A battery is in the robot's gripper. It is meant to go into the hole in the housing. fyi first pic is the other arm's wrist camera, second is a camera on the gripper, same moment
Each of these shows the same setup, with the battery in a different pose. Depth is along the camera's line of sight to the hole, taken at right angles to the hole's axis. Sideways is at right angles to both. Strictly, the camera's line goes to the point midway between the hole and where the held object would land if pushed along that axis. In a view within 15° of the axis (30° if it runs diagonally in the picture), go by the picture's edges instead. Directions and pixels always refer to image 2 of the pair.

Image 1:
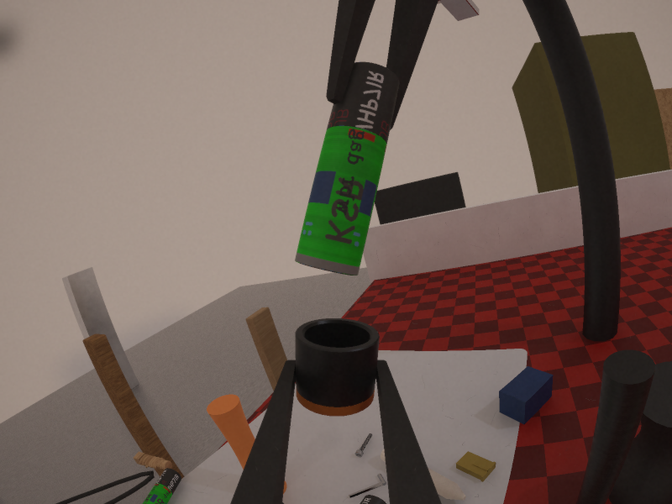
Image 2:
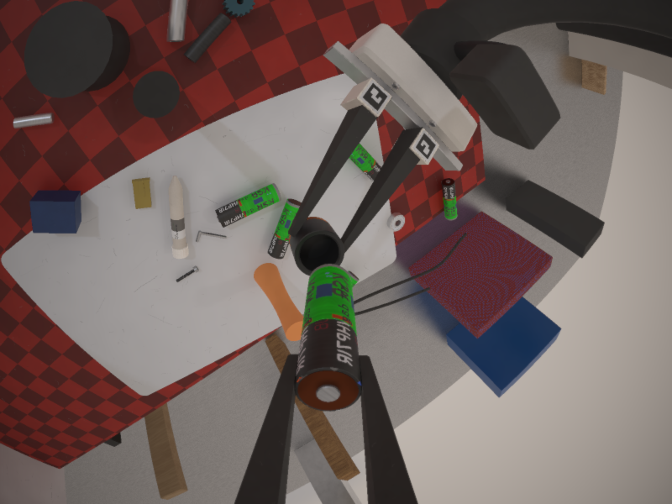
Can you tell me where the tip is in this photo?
[330, 282]
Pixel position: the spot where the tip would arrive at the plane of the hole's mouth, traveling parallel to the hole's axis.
[321, 265]

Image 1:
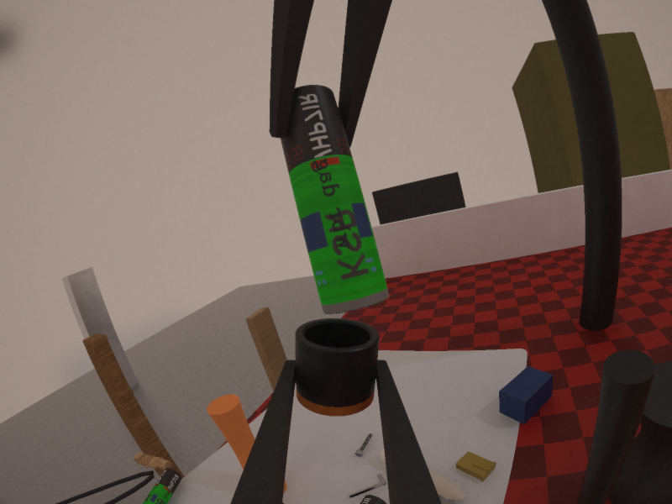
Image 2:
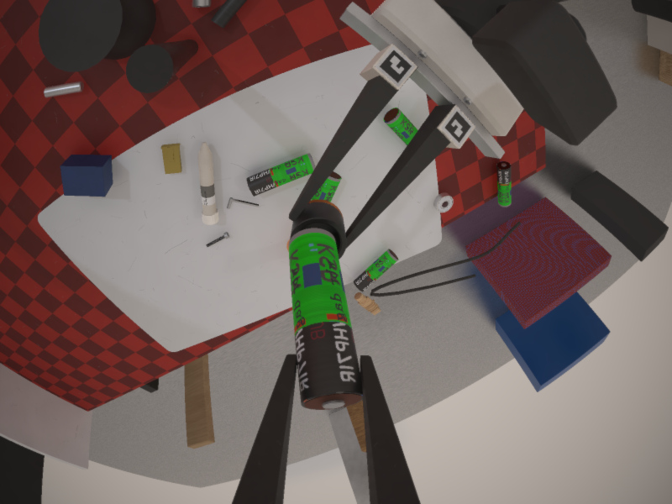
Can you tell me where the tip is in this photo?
[312, 244]
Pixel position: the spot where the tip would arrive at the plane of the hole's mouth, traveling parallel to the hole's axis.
[312, 233]

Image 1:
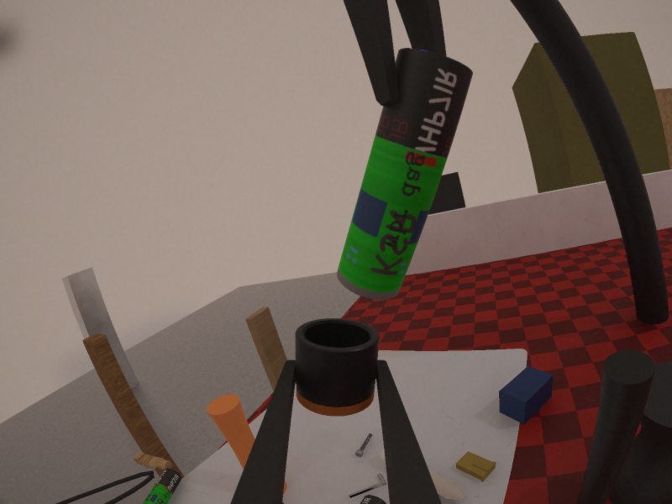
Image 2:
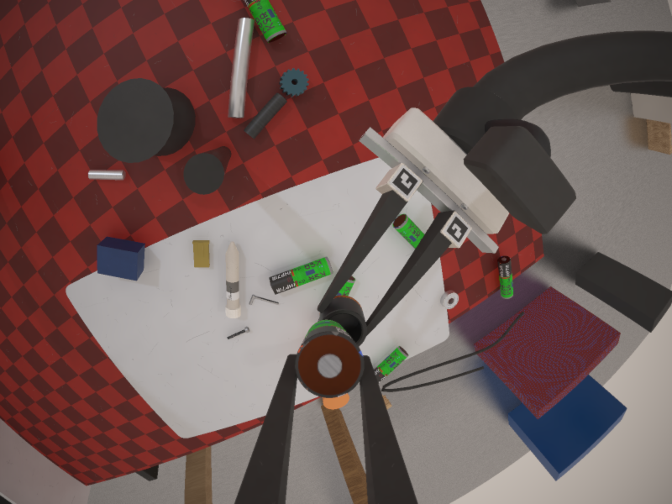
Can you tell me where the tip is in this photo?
[326, 339]
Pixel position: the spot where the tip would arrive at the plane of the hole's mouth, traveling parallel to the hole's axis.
[326, 326]

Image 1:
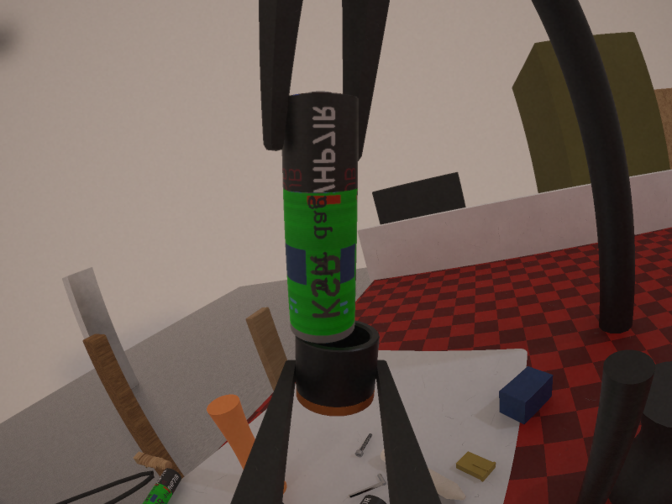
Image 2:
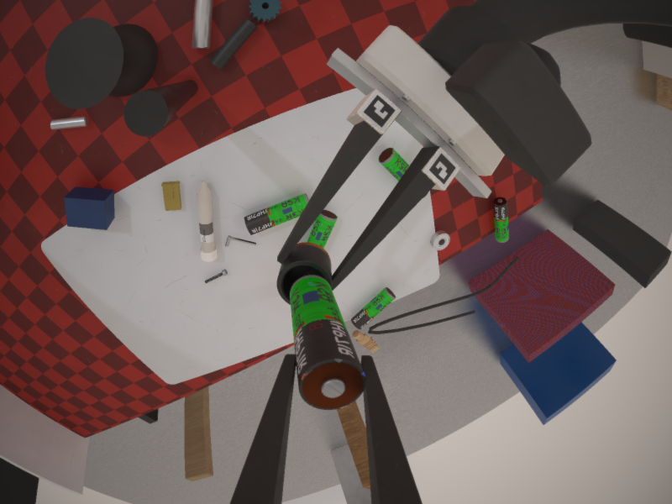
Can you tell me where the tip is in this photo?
[311, 294]
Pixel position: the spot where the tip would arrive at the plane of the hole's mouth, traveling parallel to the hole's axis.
[311, 292]
